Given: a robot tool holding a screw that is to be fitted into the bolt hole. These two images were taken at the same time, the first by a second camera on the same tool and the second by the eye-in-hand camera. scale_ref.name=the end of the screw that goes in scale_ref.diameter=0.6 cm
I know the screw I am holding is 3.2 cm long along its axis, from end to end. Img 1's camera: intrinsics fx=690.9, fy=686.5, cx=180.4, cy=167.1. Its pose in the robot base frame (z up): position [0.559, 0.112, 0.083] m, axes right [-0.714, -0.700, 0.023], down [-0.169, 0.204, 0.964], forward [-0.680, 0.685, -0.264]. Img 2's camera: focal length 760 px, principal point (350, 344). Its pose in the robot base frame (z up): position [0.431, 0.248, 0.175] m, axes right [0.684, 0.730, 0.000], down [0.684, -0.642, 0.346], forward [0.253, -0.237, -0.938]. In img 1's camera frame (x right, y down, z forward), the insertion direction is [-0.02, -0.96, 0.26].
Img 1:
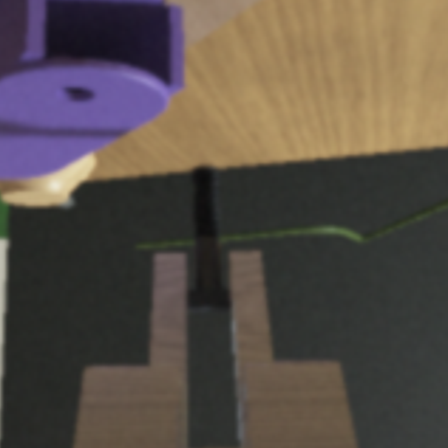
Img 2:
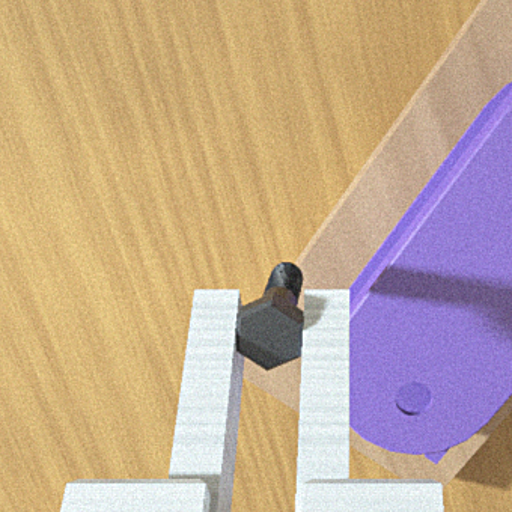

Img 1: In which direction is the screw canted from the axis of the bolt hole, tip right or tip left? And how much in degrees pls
0°

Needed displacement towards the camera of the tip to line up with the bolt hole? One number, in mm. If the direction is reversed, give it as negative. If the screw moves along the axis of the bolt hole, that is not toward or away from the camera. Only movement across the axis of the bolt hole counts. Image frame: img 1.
25.4

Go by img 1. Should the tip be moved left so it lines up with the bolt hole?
yes

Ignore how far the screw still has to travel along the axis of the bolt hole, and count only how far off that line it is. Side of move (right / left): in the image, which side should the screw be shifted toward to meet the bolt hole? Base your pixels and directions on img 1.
Left
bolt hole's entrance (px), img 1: (75, 94)
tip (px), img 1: (204, 168)
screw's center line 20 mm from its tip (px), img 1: (207, 256)
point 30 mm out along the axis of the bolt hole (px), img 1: (72, 249)
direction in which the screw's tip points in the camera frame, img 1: [-0.02, -0.96, 0.26]
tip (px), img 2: (287, 277)
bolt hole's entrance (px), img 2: (414, 399)
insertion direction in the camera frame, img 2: [0.00, -0.35, 0.94]
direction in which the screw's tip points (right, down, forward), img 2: [0.00, -0.35, 0.94]
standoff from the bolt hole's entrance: 8.0 mm
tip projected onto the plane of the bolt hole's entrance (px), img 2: (290, 266)
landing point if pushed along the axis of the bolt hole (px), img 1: (203, 134)

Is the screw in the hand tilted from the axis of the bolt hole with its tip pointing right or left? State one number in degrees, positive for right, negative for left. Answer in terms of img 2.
0
